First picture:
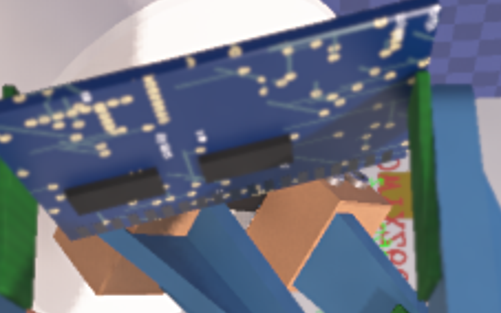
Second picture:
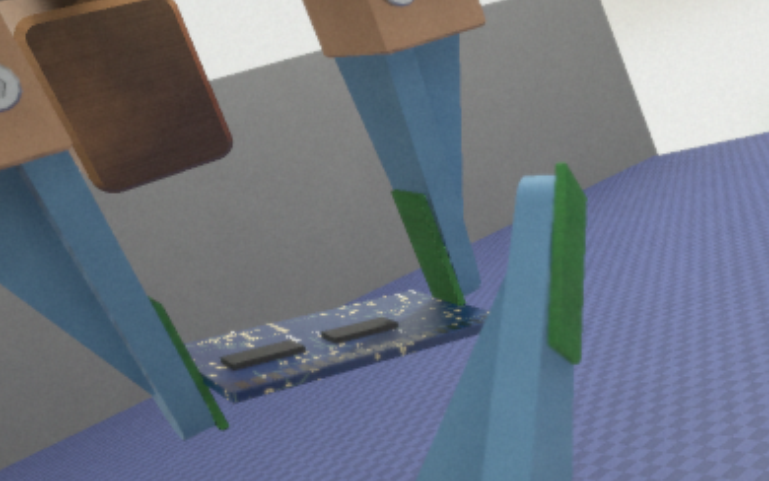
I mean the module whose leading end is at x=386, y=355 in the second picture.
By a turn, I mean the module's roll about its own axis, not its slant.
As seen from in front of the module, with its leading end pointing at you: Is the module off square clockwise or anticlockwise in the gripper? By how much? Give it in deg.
Clockwise, 13 degrees
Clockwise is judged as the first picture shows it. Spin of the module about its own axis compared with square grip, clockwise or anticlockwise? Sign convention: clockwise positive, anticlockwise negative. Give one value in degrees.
-13
